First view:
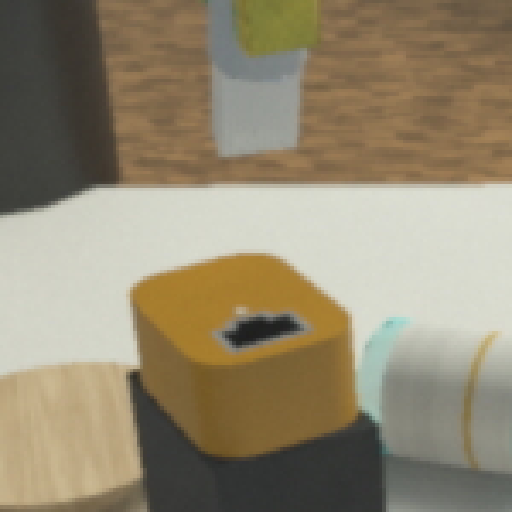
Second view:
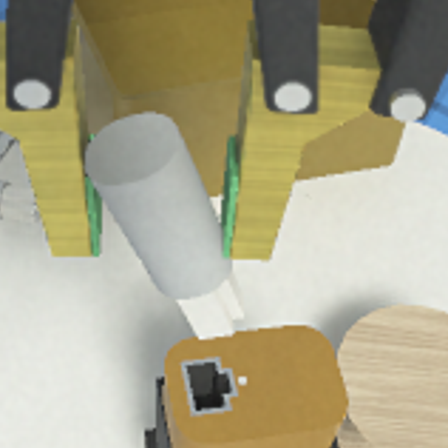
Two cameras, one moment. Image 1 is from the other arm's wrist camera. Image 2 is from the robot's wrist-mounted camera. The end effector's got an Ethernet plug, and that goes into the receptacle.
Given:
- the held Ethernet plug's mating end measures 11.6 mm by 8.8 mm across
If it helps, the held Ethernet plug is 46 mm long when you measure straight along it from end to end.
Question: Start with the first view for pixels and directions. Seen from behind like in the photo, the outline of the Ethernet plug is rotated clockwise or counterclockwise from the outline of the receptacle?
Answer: clockwise
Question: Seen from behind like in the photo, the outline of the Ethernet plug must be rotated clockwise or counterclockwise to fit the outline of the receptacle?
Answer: counterclockwise
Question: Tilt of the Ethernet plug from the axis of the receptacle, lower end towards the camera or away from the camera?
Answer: Away
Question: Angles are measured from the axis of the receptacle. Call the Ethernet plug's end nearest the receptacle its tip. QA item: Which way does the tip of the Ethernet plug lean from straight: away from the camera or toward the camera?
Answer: The tip leans 18° away from the camera.
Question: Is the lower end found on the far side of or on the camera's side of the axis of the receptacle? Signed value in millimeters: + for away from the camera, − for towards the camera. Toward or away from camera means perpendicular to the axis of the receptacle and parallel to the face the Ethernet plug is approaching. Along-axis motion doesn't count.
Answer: +0.4
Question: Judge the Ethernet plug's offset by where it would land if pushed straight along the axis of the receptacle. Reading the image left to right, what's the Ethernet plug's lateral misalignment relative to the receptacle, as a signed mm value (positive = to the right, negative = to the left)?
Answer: +1.9 mm
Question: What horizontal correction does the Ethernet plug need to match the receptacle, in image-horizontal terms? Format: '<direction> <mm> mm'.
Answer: left 1.9 mm
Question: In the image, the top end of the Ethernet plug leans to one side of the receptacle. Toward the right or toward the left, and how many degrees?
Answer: Toward the right, 7°
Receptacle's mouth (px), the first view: (262, 331)
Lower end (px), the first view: (253, 139)
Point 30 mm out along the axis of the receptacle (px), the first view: (242, 151)
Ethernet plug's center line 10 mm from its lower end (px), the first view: (255, 83)
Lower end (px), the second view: (215, 311)
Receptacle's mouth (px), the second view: (205, 385)
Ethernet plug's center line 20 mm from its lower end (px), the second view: (184, 250)
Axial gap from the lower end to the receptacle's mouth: 31.4 mm
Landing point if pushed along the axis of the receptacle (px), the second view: (205, 393)
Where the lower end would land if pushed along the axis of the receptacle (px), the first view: (273, 329)
